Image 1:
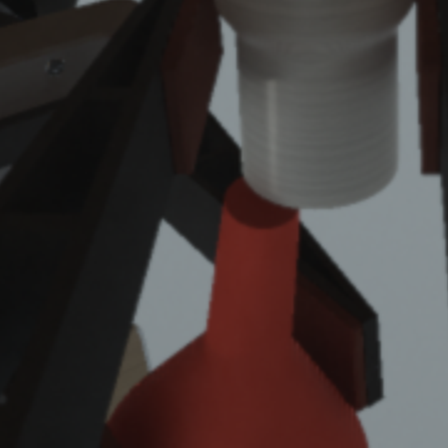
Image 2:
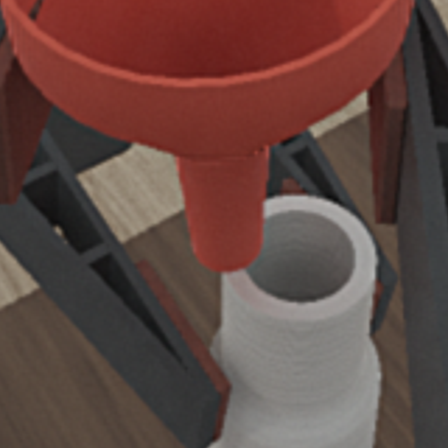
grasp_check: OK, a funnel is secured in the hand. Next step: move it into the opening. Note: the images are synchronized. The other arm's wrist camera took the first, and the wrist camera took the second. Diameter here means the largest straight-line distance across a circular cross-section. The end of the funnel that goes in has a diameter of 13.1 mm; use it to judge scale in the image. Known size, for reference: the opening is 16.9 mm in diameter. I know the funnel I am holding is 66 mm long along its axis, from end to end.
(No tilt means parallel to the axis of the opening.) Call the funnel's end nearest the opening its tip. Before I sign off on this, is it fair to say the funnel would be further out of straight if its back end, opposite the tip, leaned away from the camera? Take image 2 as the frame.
No
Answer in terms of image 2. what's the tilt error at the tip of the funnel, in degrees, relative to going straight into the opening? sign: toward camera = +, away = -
-11.4°
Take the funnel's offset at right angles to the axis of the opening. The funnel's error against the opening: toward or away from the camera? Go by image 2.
Away
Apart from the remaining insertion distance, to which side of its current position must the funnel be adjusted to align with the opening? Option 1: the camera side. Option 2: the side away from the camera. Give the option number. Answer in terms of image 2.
1
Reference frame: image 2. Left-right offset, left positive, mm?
10.6 mm
